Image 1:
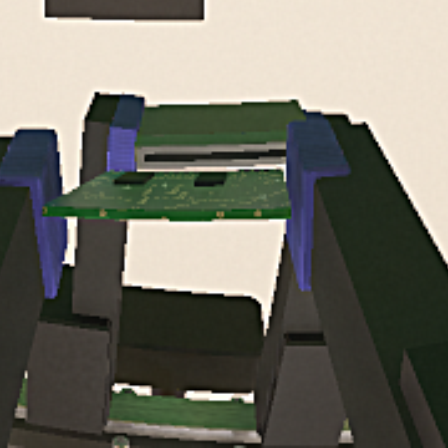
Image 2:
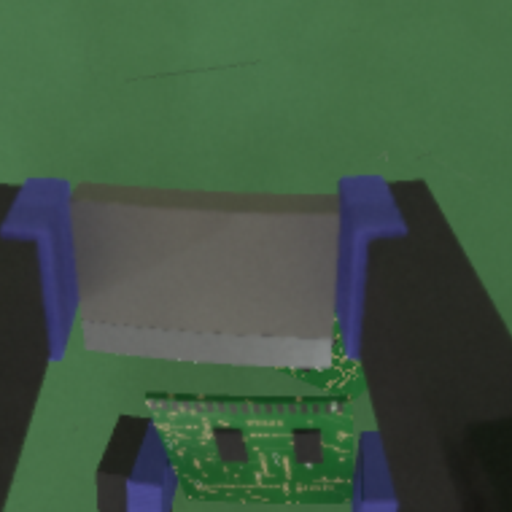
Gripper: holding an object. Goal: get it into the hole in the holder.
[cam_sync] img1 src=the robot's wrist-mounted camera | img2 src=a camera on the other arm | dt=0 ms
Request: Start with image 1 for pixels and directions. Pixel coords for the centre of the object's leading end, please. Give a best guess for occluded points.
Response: [195, 174]
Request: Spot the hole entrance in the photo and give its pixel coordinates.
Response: [225, 156]
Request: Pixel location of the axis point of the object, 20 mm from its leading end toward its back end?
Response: [185, 187]
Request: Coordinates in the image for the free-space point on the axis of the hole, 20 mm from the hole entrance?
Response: [227, 192]
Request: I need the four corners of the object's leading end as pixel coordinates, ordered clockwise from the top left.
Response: [110, 169], [282, 168], [282, 175], [110, 177]
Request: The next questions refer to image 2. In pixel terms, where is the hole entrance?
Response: [208, 352]
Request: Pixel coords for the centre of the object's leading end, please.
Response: [246, 399]
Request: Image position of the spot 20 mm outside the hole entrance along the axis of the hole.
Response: [210, 431]
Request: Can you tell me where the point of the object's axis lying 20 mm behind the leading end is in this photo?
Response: [257, 447]
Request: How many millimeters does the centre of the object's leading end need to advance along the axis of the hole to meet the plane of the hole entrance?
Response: 11.2 mm
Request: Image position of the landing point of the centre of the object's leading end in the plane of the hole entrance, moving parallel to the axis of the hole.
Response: [246, 353]
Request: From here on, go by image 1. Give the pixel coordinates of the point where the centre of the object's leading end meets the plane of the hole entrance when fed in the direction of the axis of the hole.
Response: [196, 154]
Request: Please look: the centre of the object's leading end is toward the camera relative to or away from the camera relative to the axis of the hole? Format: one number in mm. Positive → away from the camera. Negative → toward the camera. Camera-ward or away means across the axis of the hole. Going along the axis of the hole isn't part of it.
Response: -0.5
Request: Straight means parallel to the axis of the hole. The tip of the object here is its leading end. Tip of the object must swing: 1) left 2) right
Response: 1
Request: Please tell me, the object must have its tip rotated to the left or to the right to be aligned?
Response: To the left.
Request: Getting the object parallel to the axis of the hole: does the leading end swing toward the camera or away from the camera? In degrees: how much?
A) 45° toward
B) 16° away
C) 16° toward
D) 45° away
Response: C
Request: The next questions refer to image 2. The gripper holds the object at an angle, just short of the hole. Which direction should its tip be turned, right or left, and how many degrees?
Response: Right, 6 degrees
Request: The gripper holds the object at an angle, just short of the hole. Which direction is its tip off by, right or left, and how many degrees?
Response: Left, 6 degrees
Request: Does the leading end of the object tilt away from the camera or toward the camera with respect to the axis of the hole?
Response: Toward
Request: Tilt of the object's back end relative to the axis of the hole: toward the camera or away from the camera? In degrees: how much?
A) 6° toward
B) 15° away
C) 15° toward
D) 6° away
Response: B
